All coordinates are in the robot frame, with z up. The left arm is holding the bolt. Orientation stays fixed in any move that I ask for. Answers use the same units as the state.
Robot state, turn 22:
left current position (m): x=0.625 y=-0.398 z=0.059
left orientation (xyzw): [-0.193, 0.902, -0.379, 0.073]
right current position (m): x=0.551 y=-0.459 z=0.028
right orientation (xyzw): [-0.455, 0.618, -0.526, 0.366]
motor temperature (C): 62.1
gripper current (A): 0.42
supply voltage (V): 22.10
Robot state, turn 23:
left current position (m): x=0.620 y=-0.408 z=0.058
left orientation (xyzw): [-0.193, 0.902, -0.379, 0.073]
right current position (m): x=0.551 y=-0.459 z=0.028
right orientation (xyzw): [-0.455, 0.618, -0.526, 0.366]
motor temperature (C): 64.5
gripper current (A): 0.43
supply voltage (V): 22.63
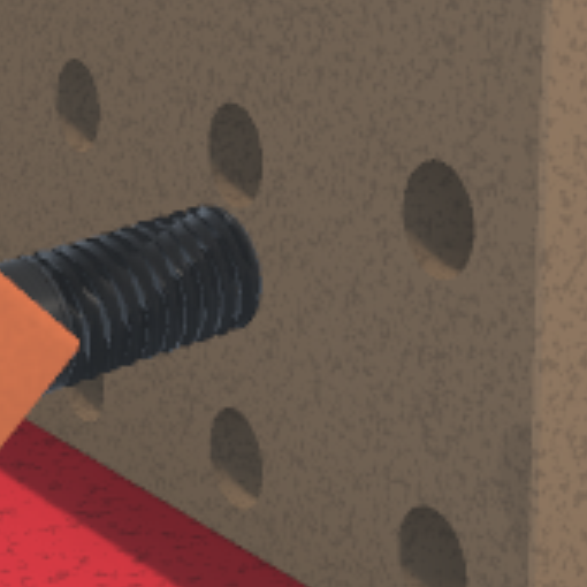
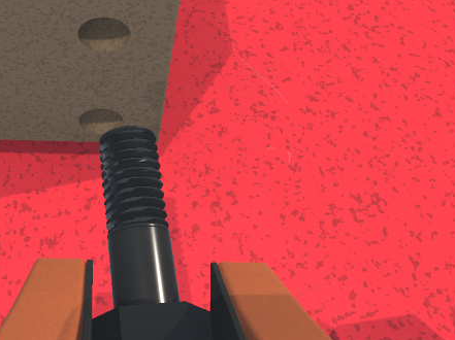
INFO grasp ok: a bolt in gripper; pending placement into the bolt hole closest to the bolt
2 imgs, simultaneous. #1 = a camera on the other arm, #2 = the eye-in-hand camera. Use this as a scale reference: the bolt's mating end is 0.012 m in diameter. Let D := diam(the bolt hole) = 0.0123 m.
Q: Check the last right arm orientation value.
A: [-0.455, 0.618, -0.526, 0.366]
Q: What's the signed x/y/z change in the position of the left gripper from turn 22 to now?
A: x=-0.005 y=-0.010 z=-0.001
